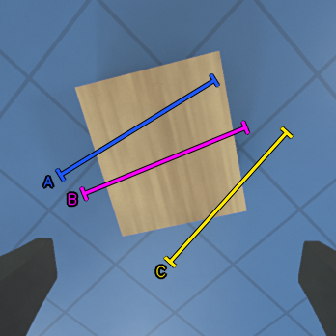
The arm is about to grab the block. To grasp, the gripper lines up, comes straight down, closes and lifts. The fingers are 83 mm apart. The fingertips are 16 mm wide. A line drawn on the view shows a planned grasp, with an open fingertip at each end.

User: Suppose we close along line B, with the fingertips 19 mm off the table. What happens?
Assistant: It's held firmly, and lifts cleanly.
